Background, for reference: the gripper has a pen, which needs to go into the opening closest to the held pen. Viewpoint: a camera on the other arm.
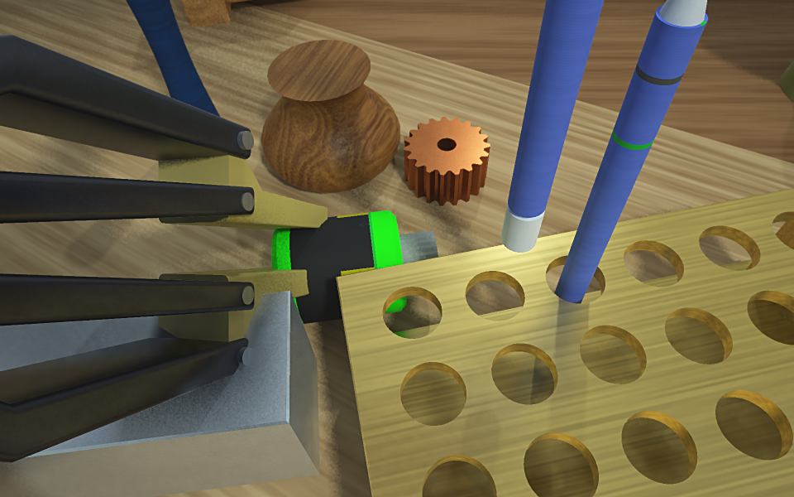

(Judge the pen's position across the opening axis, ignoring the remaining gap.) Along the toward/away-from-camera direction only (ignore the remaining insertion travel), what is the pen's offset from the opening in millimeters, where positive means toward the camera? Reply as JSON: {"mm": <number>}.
{"mm": 2}

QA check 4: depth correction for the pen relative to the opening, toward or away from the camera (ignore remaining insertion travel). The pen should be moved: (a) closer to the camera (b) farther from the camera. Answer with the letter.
b

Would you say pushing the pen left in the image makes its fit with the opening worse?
No

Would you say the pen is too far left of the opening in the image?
No

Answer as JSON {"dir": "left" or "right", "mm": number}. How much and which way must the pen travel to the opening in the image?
{"dir": "left", "mm": 3}
